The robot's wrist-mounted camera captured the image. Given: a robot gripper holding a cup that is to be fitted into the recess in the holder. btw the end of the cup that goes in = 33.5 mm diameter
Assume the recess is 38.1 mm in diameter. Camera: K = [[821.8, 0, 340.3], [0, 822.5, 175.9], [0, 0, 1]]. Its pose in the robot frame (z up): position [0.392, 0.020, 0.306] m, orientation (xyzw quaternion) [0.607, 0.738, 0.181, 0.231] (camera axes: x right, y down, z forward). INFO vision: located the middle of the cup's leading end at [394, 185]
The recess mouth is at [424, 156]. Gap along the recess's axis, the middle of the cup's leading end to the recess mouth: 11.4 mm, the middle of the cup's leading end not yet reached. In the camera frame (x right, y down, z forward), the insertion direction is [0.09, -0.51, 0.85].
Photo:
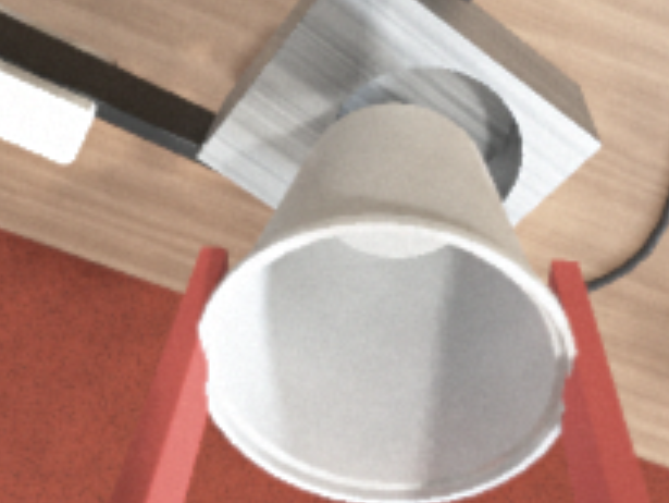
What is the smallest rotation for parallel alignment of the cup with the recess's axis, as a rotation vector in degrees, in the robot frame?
[0, 0, 0]
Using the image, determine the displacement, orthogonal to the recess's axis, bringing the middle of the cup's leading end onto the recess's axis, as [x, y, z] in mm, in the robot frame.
[-0.8, 5.3, -0.2]
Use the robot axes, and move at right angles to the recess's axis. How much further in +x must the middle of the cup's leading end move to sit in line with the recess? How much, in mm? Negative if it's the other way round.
-0.8
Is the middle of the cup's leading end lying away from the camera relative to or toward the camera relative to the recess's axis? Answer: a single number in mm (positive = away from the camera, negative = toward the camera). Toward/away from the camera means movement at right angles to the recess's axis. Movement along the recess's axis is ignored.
-0.1
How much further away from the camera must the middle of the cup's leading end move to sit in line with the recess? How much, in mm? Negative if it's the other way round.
+0.1
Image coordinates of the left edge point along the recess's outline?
[327, 153]
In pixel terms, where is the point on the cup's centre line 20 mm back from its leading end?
[390, 249]
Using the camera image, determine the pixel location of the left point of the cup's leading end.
[304, 182]
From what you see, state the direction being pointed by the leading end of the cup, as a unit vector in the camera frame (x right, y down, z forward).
[0.09, -0.51, 0.85]
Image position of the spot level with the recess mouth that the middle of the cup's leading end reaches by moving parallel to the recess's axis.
[396, 155]
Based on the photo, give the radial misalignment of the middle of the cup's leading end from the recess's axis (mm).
5.3
